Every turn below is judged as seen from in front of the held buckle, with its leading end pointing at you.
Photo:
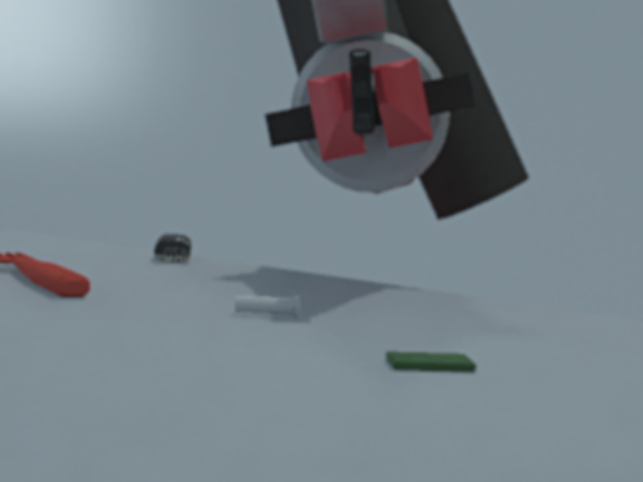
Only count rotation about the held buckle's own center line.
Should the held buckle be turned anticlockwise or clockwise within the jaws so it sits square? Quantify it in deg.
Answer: Anticlockwise, 8 deg
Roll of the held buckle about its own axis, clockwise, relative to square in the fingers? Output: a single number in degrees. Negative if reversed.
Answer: 8
